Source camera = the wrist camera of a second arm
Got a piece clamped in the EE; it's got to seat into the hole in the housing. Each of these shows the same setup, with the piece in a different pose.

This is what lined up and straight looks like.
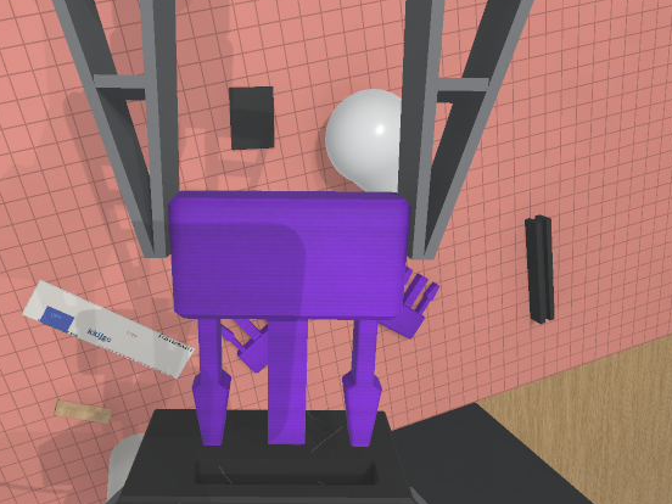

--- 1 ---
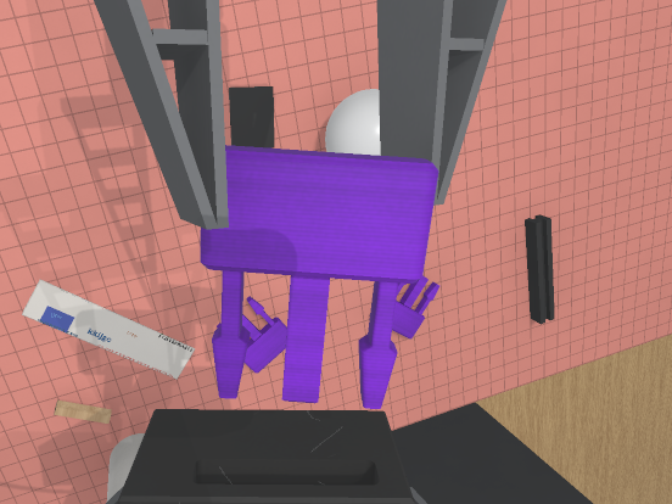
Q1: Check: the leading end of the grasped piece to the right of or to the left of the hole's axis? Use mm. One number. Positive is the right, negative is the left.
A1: 2.2
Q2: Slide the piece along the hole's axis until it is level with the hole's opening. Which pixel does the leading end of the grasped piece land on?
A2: x=298, y=457

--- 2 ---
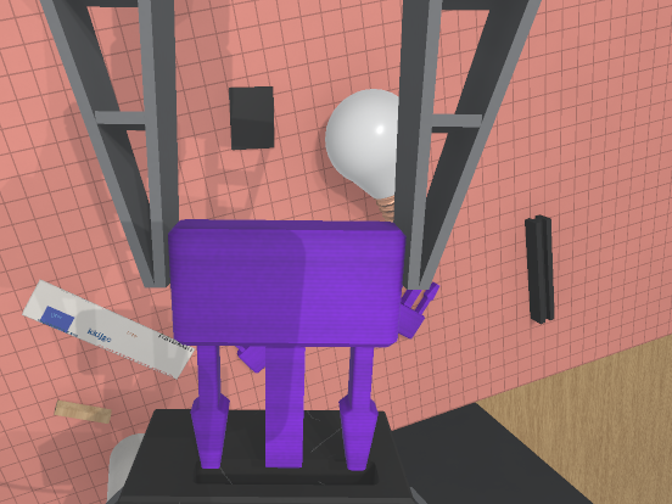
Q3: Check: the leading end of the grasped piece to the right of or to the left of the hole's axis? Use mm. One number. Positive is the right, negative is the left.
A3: -0.4
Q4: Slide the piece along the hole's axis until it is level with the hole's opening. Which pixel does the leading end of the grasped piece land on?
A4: x=283, y=472

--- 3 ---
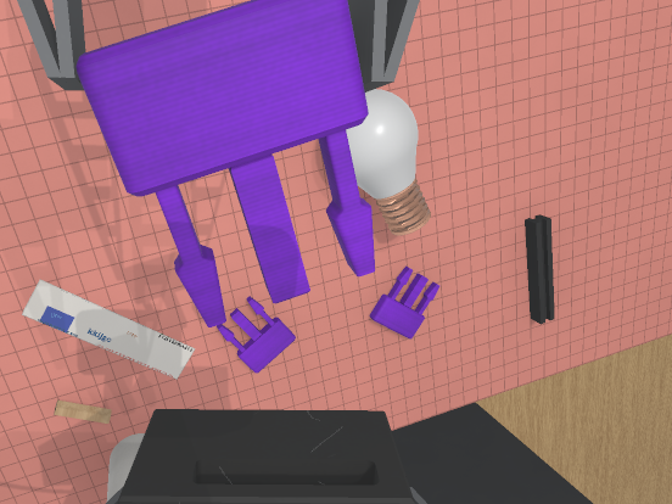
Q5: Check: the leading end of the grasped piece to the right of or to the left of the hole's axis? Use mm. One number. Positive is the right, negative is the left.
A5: 0.1
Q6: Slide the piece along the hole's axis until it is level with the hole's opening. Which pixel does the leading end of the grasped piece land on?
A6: x=286, y=462

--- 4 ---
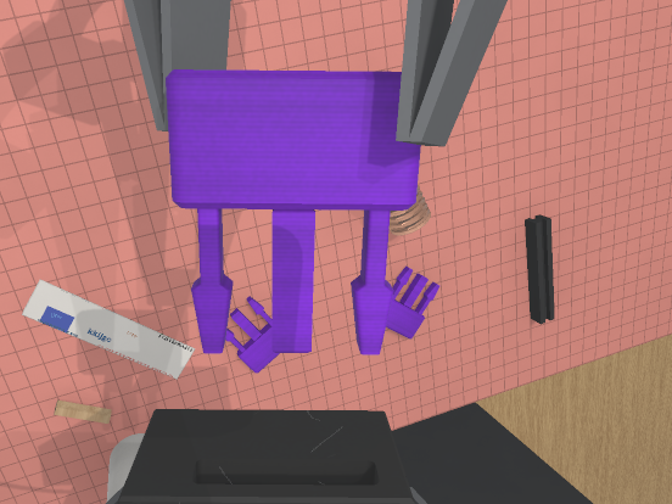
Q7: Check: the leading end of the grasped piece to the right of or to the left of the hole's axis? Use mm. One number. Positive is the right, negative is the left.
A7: 0.6
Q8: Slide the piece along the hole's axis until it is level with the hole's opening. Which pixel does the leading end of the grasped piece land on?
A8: x=289, y=471
